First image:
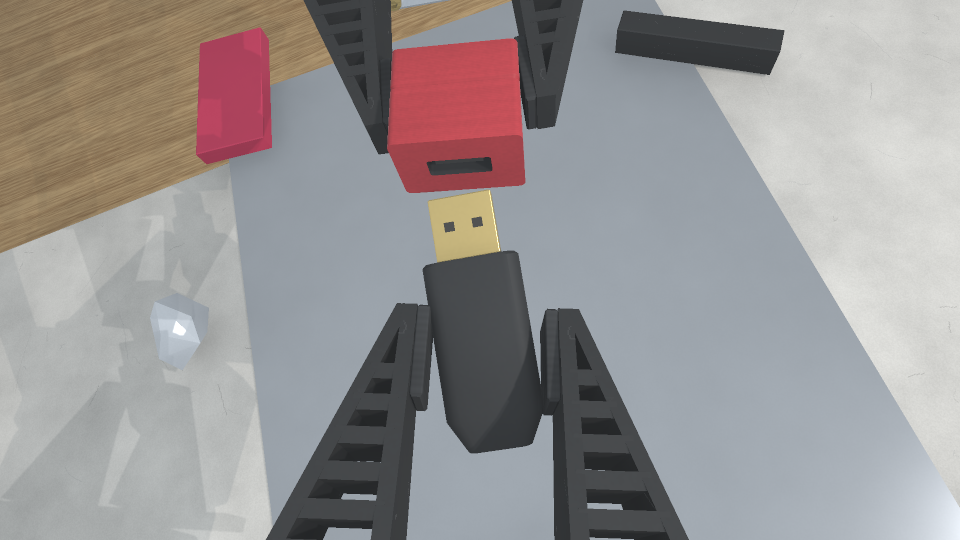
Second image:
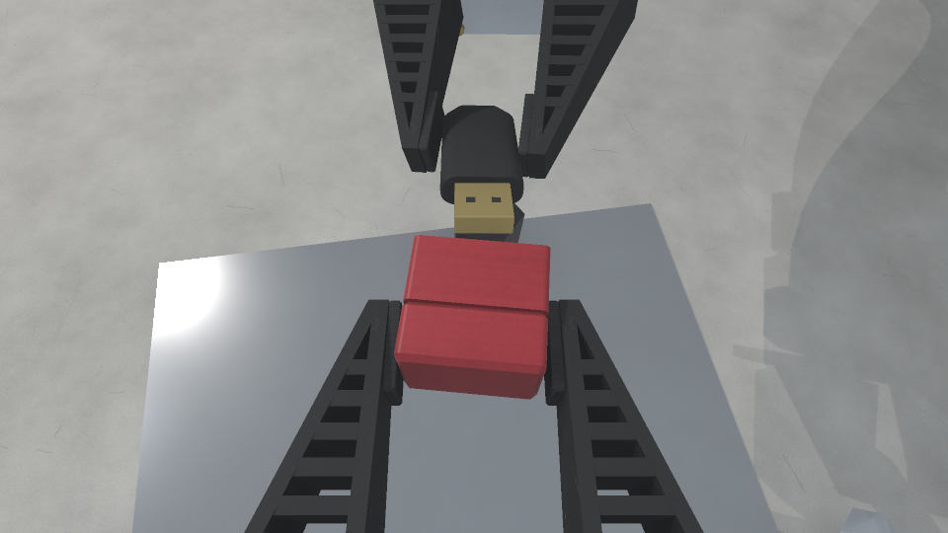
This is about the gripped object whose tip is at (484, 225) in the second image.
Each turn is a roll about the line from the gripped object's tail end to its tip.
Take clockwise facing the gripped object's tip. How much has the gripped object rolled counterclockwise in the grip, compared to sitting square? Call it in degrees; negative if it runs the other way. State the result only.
-4

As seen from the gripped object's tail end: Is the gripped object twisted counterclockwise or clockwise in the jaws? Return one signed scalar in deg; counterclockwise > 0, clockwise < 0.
+4

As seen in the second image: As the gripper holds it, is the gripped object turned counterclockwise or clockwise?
clockwise
